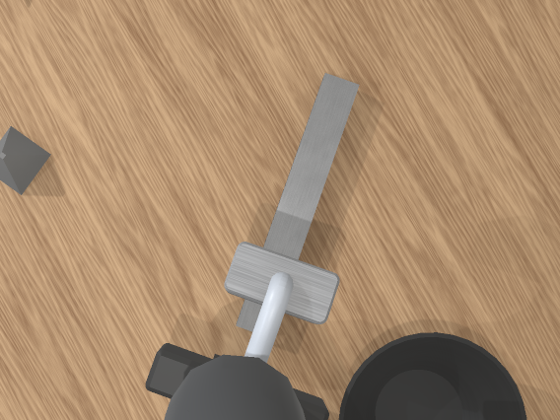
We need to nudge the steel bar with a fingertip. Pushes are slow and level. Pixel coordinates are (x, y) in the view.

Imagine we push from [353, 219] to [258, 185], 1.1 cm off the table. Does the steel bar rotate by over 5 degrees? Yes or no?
Yes
